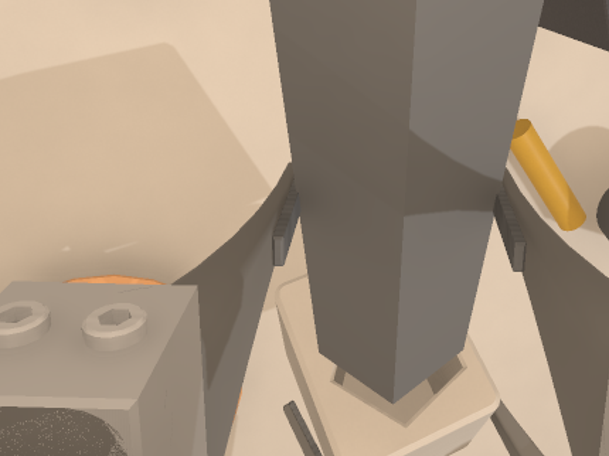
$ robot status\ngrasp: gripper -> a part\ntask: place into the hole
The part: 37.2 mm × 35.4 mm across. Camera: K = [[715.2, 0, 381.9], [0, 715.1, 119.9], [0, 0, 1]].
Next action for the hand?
Swing the part's rear end 3.7 deg right and 6.0 deg to the near side, pivoting on its tip. Roll it 5.3 deg counterclockwise, as seen from its rear end. Shift the part 2.8 mm right and 2.2 mm to the far side. Then guide it straight in.
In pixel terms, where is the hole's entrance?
[396, 351]
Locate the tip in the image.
[390, 330]
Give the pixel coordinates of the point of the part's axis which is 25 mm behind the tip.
[392, 285]
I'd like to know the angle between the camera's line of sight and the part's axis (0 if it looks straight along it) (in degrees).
24.6
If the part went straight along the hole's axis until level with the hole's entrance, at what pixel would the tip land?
[385, 356]
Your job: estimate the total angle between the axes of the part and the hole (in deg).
7.0
